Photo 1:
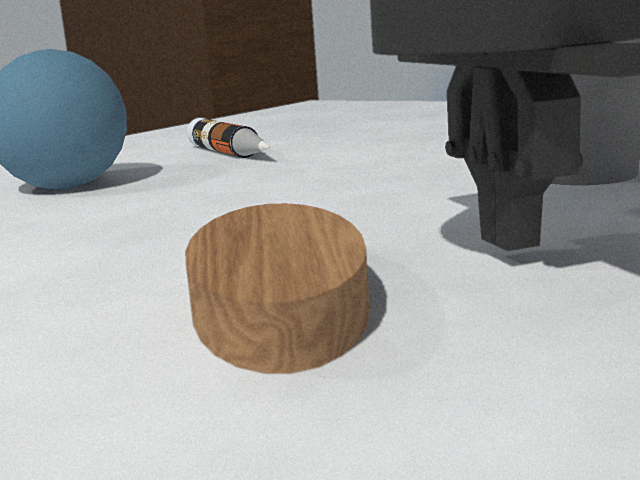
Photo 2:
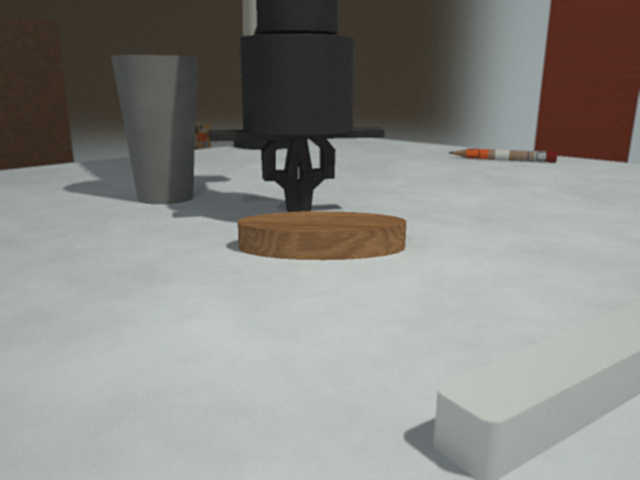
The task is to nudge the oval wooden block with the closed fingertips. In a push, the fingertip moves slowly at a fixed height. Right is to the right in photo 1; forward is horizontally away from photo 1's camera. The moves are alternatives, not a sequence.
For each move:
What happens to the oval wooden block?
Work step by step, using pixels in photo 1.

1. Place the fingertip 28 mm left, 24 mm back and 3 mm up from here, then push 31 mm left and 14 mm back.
Center of mass: [276, 271]
Path: [424, 262] to [311, 286]
Looking along the push, its line passes 18 mm left of the center of mass.
Pushing on the left turns it clockwise.
Answer: It slides, and turns clockwise by about 20° (seen from above).

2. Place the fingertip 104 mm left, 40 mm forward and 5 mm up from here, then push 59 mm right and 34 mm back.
Center of mass: [276, 271]
Path: [184, 220] to [358, 233]
Looking along the push, its line passes 36 mm left of the center of mass.
Pushing on the left turns it clockwise.
Answer: It slides, and turns clockwise by about 40° (seen from above).

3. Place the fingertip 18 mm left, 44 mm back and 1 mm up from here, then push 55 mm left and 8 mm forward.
Center of mass: [276, 271]
Path: [476, 290] to [259, 295]
Looking along the push, its line passes 15 mm left of the center of mass.
Pushing on the left turns it clockwise.
Answer: It slides, and turns clockwise by about 25° (seen from above).
